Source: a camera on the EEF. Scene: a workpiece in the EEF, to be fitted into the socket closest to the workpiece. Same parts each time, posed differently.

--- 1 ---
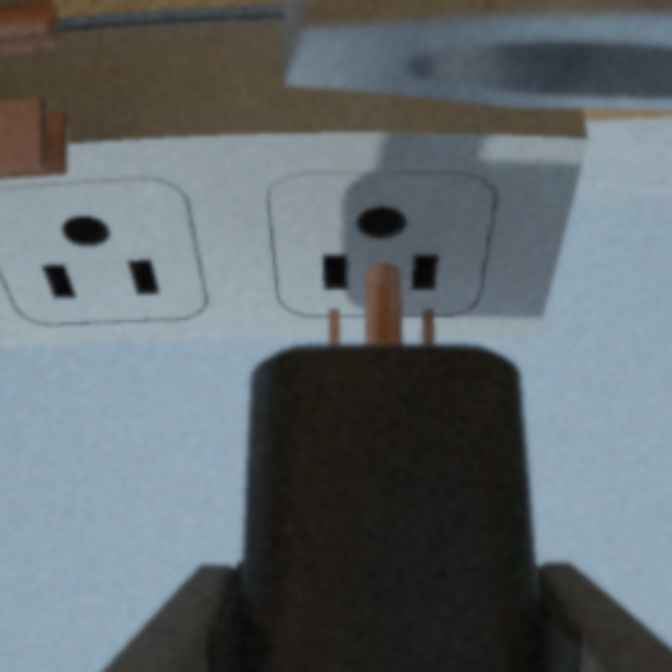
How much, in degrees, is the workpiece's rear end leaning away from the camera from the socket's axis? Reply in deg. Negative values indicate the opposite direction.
0.0
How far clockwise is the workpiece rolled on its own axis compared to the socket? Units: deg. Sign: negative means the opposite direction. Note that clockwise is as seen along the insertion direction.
0.0
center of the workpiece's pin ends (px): (381, 298)
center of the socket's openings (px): (380, 250)
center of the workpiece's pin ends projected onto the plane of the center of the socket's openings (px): (380, 250)
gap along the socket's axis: 8.4 mm

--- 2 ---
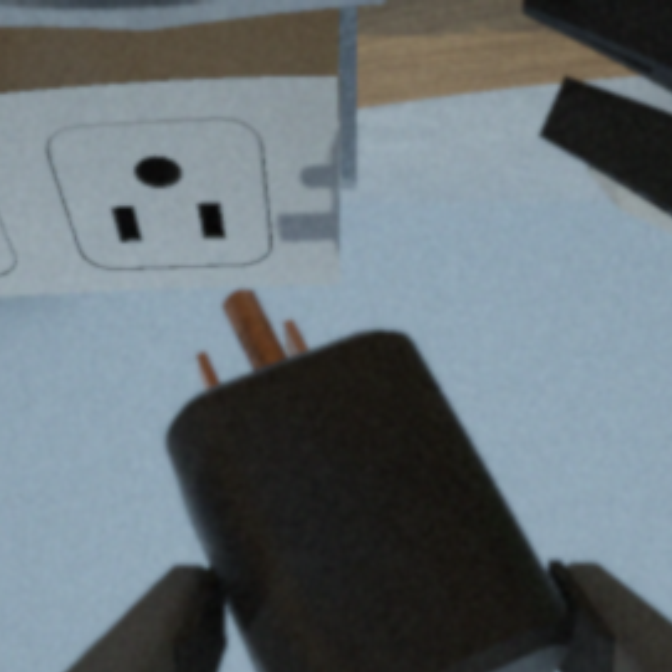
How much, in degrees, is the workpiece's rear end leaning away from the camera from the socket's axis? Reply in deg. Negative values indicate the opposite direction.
-6.1
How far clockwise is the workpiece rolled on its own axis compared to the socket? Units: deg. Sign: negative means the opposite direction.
0.0
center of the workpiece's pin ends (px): (242, 325)
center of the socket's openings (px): (164, 199)
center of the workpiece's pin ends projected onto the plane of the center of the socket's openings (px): (250, 208)
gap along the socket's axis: 21.0 mm

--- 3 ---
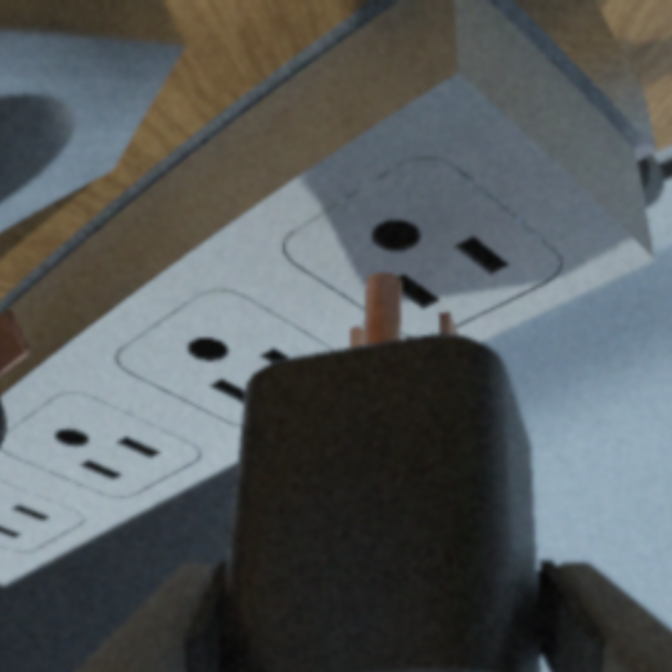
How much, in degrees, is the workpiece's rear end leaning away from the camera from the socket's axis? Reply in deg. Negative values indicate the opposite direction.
-1.8
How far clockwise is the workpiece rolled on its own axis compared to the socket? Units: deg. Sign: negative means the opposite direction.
26.0
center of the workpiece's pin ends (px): (395, 308)
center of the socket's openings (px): (424, 256)
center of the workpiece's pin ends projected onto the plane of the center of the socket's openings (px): (396, 258)
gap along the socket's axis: 8.9 mm

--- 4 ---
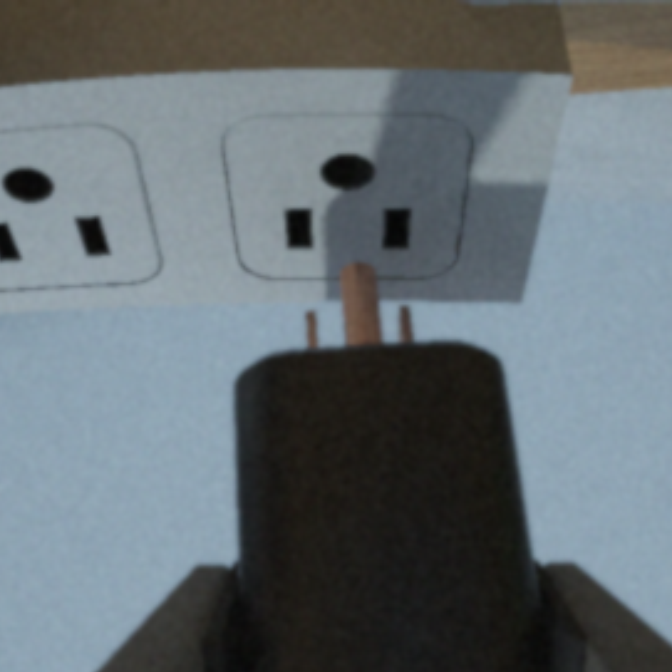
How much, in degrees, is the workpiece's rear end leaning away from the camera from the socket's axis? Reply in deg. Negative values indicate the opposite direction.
0.6
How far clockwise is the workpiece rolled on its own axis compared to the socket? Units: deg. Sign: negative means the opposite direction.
-0.1
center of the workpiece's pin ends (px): (357, 297)
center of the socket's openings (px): (347, 203)
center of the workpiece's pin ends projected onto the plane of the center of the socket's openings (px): (357, 264)
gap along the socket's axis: 5.7 mm

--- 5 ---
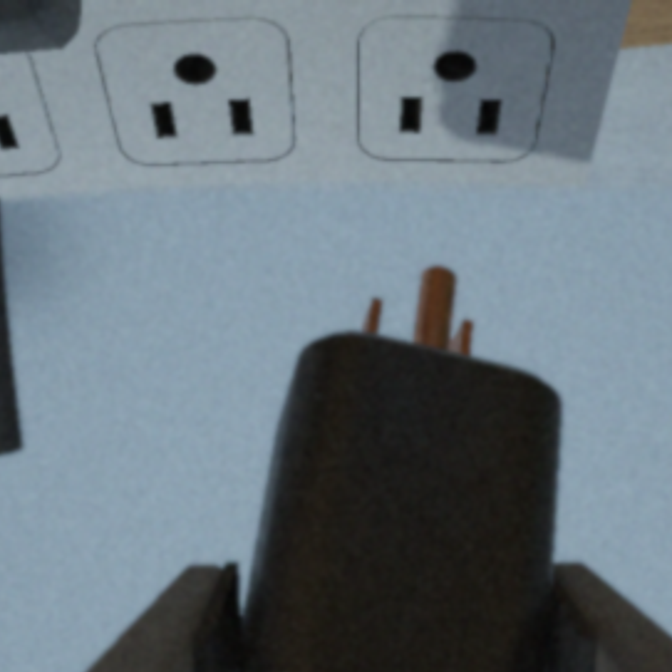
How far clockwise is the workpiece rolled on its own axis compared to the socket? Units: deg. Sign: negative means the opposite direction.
11.7
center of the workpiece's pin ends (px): (427, 298)
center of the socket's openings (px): (452, 93)
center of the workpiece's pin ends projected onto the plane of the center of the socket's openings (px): (416, 82)
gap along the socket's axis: 43.4 mm

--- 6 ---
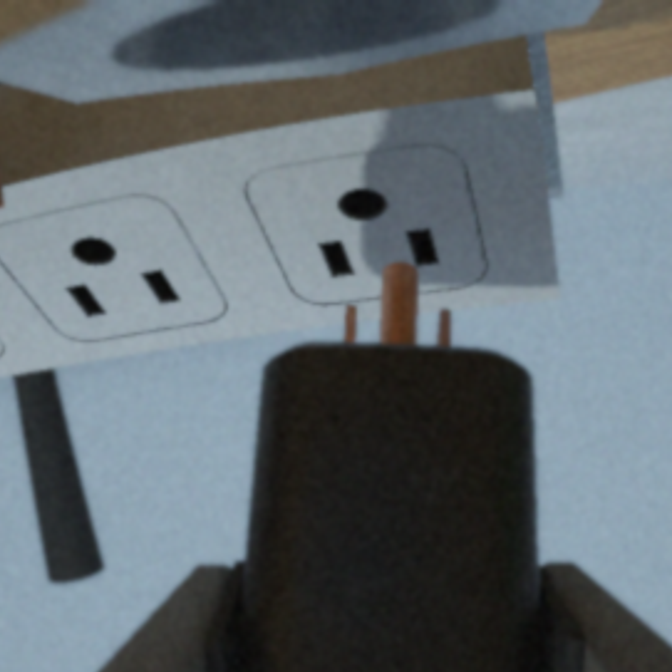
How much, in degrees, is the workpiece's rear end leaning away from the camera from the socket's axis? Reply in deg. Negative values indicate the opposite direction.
0.5
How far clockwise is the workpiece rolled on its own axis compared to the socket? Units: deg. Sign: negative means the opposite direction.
13.2
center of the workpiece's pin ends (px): (399, 296)
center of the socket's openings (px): (371, 231)
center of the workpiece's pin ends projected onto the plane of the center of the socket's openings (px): (397, 227)
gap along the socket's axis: 12.1 mm
